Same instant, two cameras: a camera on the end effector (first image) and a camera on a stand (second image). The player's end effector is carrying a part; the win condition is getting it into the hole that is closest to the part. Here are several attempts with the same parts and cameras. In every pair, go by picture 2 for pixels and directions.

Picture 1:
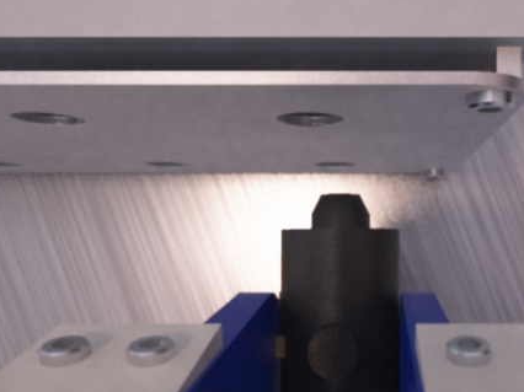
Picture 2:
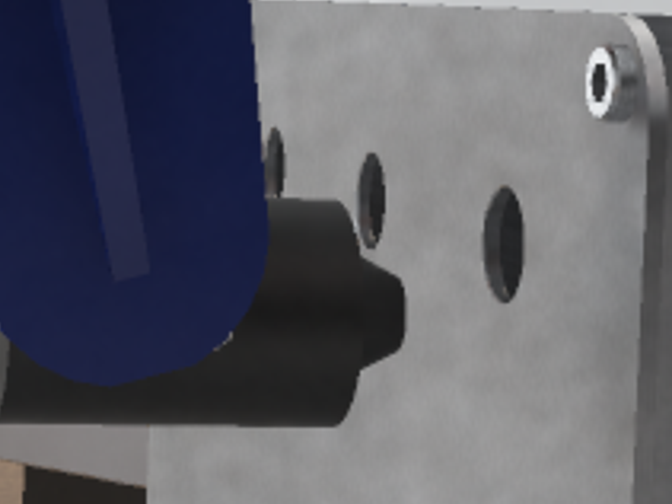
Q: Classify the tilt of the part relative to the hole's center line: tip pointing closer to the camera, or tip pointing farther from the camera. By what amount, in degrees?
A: 0°
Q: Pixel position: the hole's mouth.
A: (503, 244)

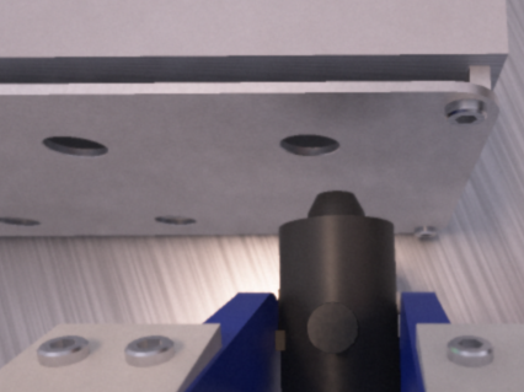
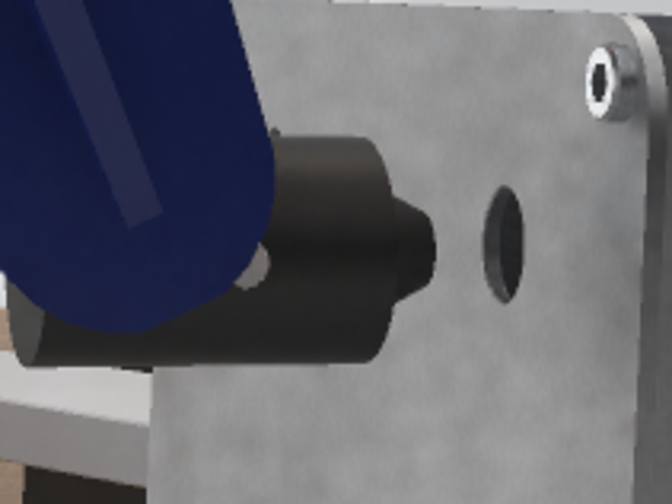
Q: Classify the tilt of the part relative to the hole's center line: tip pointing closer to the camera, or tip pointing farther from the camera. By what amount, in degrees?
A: 2° farther
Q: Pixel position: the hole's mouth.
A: (503, 244)

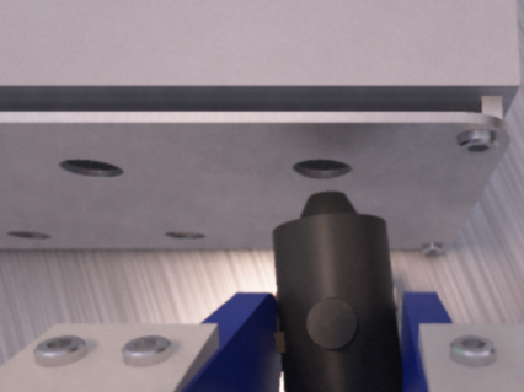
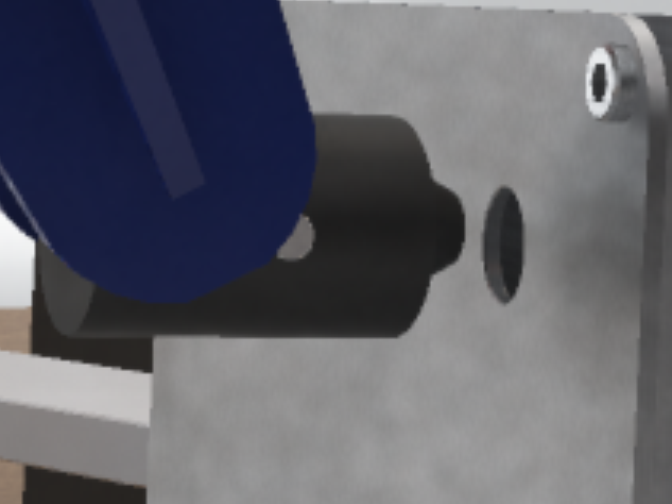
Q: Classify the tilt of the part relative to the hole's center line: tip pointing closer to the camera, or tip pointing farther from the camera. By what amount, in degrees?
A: 6° farther
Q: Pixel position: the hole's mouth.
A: (503, 244)

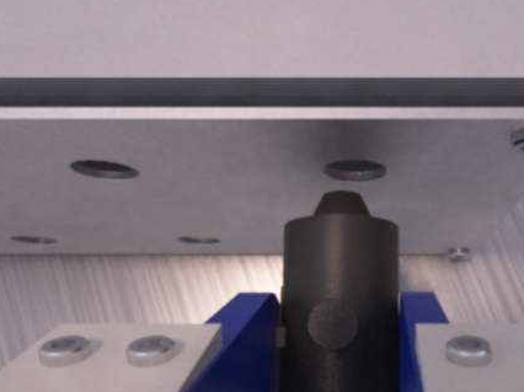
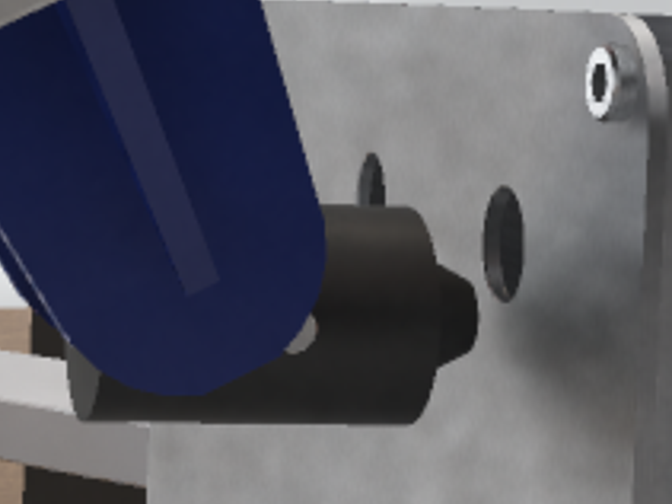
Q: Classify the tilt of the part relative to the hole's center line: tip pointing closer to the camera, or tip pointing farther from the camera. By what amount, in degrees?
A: 0°
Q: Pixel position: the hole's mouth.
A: (503, 244)
